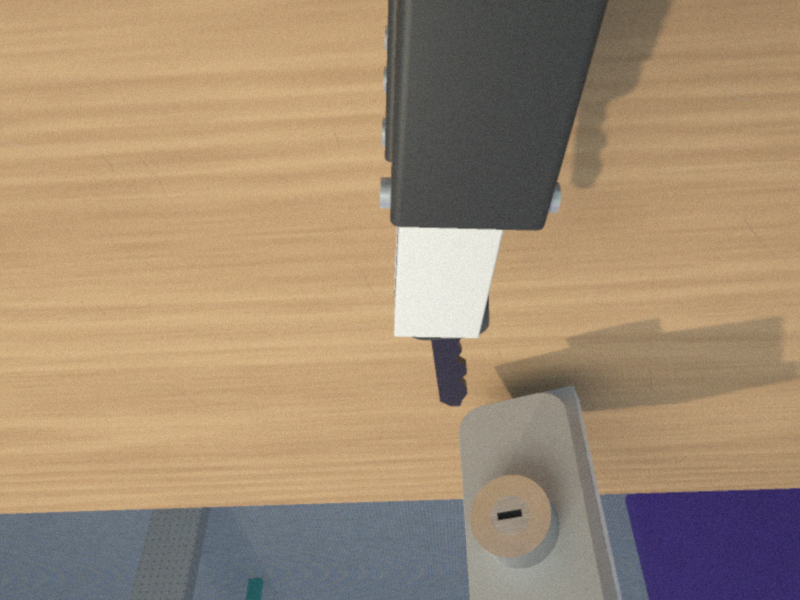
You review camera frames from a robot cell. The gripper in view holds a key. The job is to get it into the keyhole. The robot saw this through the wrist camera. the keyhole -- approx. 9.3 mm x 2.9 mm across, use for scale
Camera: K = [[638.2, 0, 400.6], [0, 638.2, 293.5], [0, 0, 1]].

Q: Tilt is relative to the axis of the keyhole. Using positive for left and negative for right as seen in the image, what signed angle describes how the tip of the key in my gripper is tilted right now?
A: 17.1°

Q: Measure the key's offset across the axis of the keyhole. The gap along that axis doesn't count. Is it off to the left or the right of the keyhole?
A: right

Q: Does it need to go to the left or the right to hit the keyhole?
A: left

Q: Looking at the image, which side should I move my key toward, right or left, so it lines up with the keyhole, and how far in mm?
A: Left, 7.7 mm

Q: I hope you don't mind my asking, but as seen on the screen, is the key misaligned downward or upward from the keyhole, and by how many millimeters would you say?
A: Upward, 2.6 mm

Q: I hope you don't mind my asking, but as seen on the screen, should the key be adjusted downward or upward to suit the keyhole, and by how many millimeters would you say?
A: Downward, 2.6 mm

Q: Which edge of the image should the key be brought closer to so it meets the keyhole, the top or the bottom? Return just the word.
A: bottom
